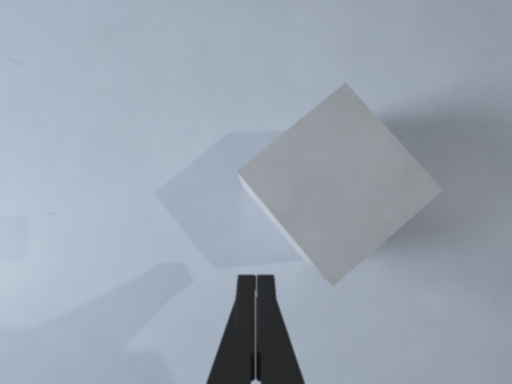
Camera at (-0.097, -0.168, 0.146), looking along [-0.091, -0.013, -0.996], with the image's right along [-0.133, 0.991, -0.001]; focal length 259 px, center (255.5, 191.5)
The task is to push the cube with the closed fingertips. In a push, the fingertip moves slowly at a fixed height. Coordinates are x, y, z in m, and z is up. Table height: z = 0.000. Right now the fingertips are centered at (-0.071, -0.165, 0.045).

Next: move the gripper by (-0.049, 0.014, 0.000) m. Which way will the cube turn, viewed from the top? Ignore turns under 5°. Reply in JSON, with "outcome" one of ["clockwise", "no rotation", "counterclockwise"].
{"outcome": "clockwise"}
